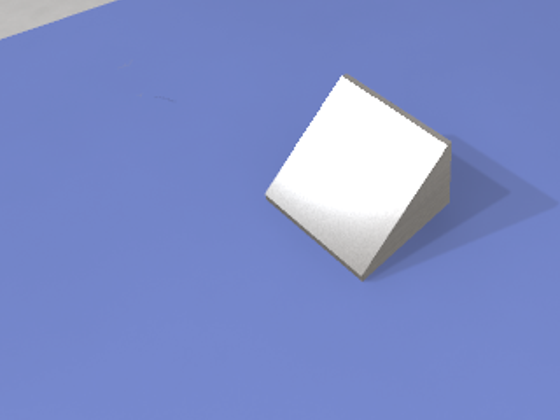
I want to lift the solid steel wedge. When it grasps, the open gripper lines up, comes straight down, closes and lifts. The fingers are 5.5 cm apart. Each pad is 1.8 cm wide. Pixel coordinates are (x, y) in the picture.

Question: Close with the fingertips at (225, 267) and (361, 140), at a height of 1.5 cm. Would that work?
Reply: No
